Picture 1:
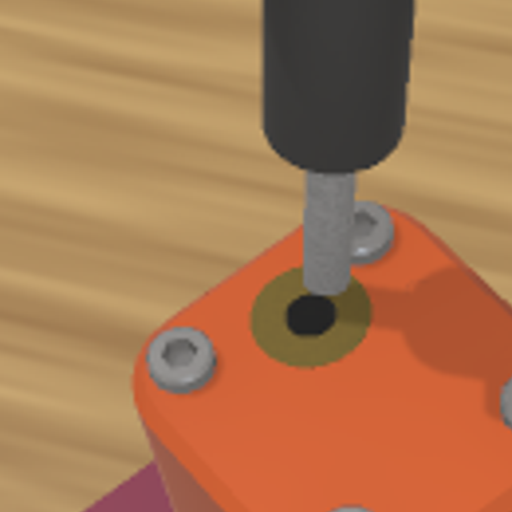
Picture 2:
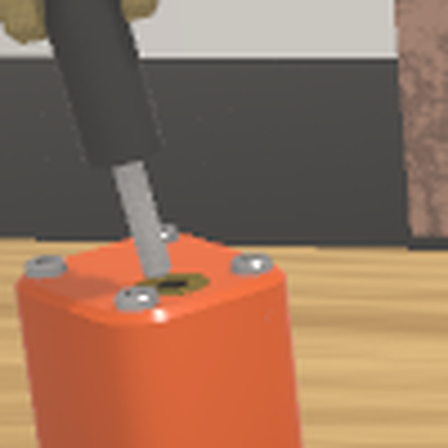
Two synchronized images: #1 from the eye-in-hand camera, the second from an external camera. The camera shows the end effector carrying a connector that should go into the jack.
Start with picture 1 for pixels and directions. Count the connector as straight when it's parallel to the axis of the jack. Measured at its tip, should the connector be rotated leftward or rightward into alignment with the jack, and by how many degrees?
Rightward, 8°
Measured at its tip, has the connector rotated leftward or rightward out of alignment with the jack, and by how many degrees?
Leftward, 8°
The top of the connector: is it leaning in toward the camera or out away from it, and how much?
Out away from the camera, 4 degrees
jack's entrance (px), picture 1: (310, 315)
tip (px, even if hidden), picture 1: (325, 282)
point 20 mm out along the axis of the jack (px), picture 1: (280, 159)
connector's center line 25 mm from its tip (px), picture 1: (336, 49)
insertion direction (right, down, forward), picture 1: [0.14, 0.40, 0.91]
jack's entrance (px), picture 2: (172, 284)
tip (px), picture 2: (158, 274)
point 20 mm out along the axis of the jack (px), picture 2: (155, 143)
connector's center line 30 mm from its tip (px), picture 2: (100, 67)
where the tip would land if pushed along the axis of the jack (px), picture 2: (160, 289)
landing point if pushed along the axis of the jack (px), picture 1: (328, 297)
